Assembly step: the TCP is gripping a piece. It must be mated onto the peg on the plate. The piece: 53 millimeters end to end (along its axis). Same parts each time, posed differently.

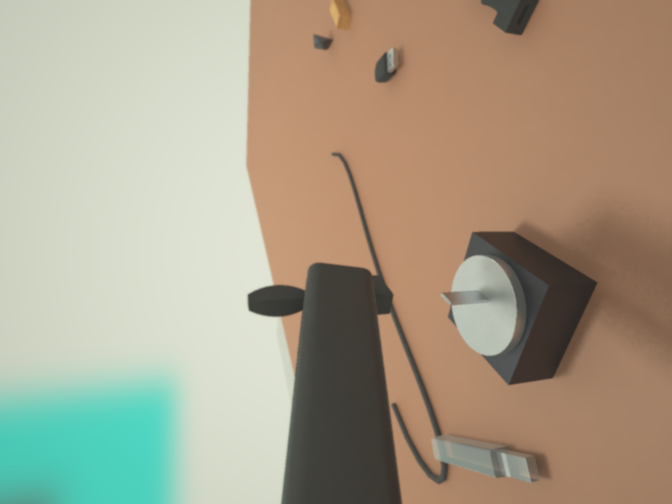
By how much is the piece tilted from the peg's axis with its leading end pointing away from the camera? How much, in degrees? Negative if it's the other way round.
0
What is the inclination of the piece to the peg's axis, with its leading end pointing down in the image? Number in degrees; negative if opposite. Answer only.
0
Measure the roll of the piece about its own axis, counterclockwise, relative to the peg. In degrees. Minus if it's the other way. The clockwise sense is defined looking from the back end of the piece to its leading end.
0
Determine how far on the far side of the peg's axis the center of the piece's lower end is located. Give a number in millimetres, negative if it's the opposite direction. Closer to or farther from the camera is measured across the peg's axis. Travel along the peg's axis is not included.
5.6
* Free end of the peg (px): (445, 298)
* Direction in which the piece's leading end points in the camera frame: [0.95, -0.03, 0.30]

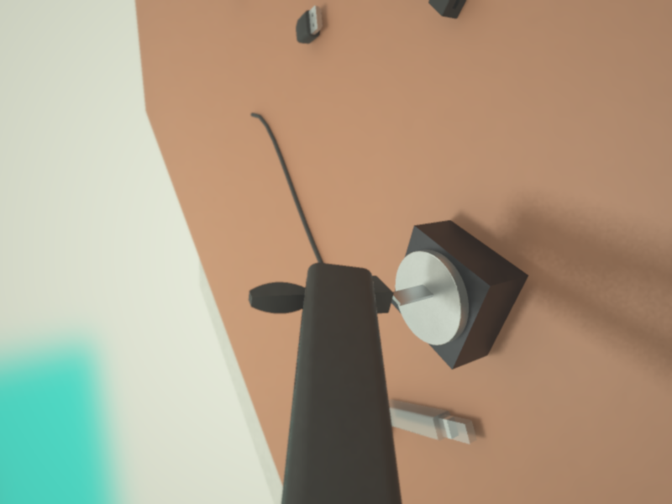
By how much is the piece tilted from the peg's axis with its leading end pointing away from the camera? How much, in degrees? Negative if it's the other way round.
-2
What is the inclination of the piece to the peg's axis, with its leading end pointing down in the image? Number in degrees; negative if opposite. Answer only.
10
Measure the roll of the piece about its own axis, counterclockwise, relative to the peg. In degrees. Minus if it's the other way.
10
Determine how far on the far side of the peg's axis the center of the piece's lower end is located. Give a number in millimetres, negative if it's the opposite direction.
-1.7
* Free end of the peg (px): (394, 299)
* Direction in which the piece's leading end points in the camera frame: [0.91, 0.01, 0.41]

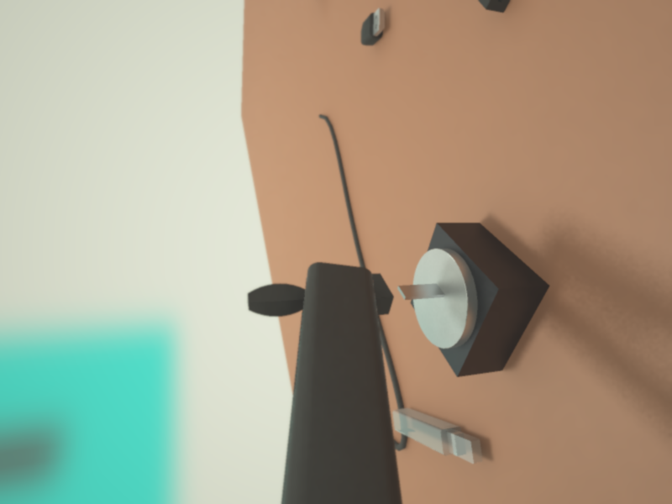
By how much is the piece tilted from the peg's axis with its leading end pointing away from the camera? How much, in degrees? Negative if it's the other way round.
0
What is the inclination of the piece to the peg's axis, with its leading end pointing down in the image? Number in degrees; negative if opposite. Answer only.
0
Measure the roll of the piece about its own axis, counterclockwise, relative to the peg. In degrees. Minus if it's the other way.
0
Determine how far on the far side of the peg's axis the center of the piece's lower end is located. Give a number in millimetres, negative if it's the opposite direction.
0.0
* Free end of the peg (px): (401, 292)
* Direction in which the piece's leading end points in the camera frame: [0.95, -0.02, 0.30]

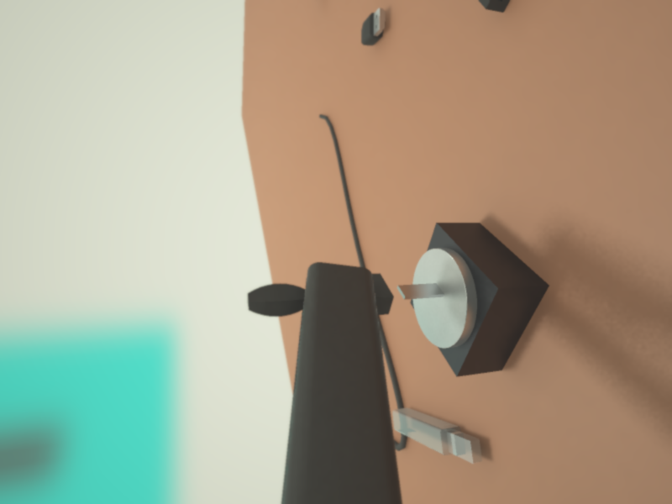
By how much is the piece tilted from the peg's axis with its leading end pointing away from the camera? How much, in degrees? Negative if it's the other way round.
0
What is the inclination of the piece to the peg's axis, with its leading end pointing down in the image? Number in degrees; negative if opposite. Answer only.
0
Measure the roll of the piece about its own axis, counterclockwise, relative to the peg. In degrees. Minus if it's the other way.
0
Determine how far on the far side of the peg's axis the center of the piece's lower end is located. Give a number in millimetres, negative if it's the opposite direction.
0.0
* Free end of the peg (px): (400, 292)
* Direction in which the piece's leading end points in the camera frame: [0.95, -0.02, 0.30]

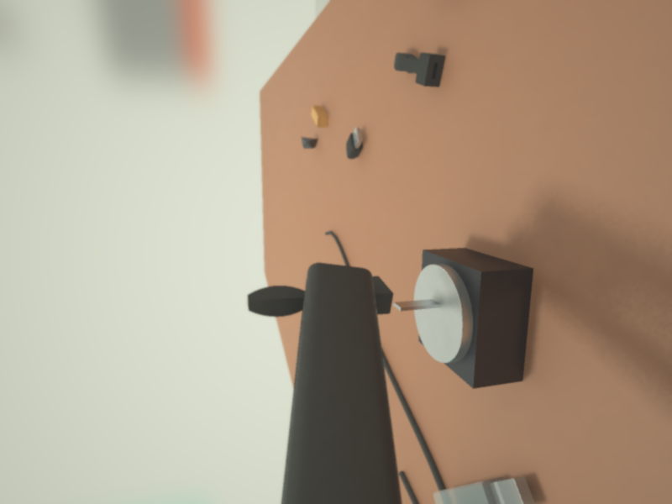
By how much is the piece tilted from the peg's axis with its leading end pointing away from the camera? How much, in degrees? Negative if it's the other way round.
3
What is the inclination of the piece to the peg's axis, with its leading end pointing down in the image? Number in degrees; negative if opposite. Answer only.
1
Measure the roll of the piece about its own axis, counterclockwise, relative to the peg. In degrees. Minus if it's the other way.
-13
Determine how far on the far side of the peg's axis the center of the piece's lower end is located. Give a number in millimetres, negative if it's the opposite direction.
-5.8
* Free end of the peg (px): (397, 306)
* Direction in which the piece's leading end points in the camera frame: [0.95, -0.02, 0.30]

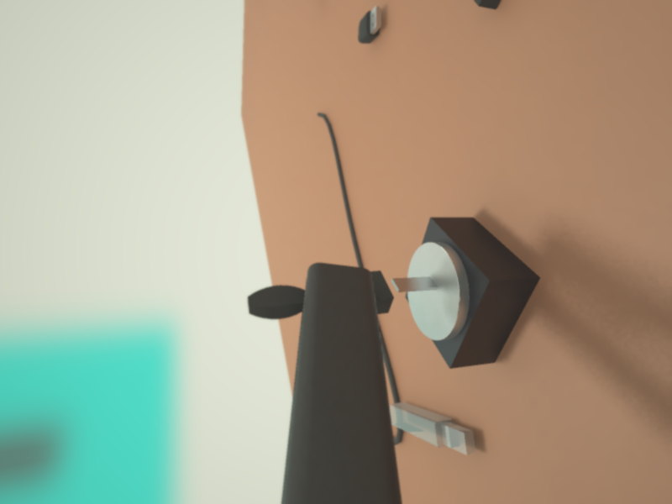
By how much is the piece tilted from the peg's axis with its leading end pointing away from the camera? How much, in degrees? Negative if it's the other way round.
0
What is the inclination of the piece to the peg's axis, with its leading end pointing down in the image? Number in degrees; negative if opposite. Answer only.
-2
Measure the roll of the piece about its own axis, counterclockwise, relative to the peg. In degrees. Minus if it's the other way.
-8
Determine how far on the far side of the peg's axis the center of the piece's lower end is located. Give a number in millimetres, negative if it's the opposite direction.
-2.6
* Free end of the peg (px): (394, 285)
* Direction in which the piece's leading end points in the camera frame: [0.95, -0.06, 0.30]

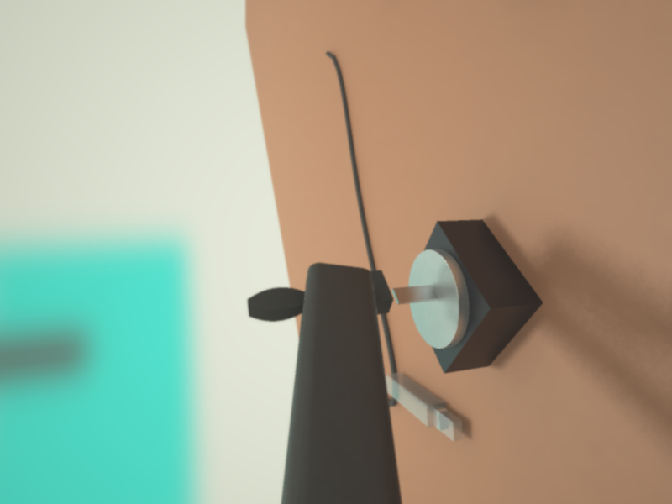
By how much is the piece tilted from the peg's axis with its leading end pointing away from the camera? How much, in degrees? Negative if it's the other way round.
-2
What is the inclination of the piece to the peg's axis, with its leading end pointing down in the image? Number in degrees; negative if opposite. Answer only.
-2
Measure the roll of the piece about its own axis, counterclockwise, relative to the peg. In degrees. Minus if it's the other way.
0
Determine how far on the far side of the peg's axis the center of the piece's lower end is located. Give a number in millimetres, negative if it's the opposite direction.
-3.1
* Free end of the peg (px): (395, 296)
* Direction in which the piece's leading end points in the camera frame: [0.97, -0.09, 0.24]

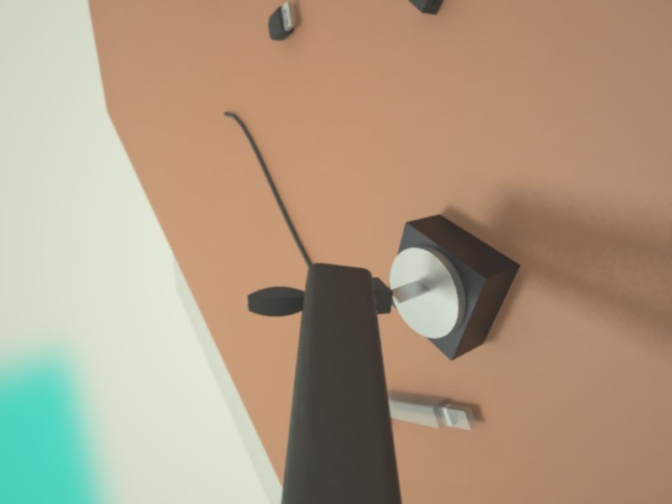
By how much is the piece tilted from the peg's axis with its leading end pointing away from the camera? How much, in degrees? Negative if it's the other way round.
-11
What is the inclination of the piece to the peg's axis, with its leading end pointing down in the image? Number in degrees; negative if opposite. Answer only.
15
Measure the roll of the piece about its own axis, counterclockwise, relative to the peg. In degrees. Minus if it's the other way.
15
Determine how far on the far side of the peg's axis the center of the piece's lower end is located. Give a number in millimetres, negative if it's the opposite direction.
-4.9
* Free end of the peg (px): (393, 297)
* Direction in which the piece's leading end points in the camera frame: [0.95, -0.02, 0.30]
